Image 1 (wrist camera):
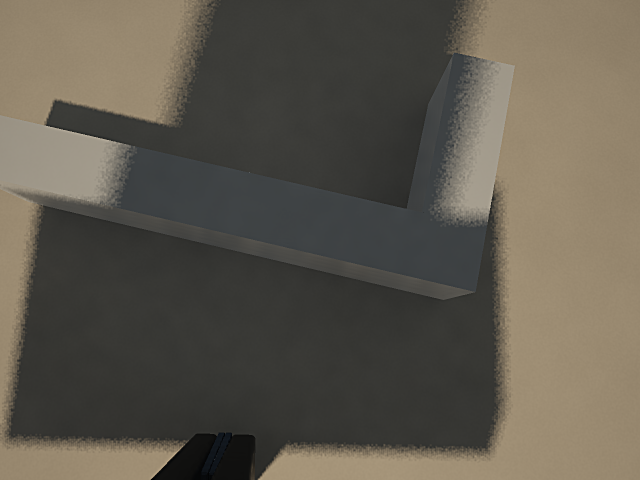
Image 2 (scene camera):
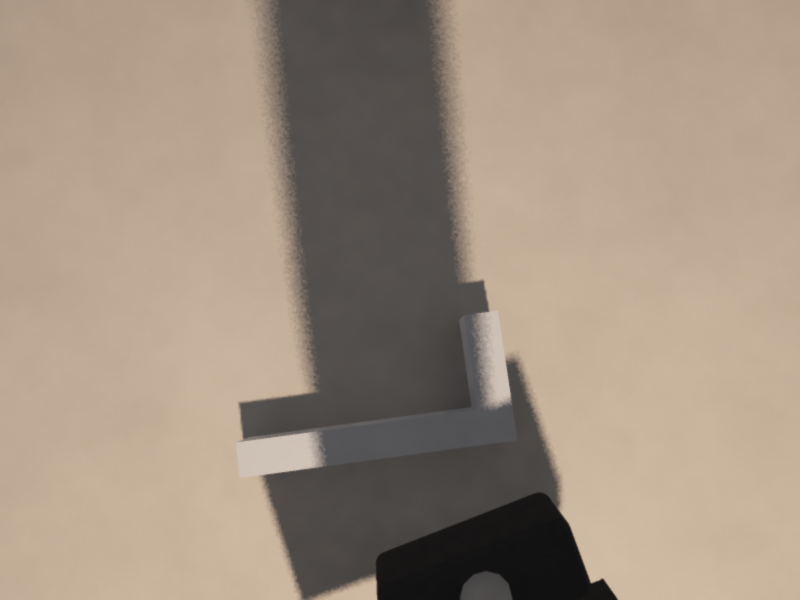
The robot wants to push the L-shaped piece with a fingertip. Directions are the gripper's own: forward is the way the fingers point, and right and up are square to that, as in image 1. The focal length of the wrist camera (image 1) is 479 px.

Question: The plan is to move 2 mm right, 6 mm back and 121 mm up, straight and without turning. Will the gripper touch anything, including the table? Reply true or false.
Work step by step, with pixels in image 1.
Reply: Path of the gripper's tip: (224, 463) to (236, 6)
Height above the table: 5 mm to 40 mm
After 53 mm, a finger hits the L-shaped piece at (258, 243).
Answer: true
